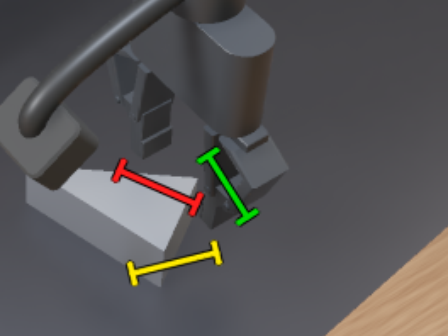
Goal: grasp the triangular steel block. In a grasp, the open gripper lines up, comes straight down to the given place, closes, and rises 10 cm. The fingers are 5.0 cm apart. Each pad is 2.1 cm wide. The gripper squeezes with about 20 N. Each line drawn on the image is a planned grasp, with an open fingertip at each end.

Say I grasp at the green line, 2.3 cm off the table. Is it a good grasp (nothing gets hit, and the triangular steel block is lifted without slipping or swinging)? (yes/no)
no
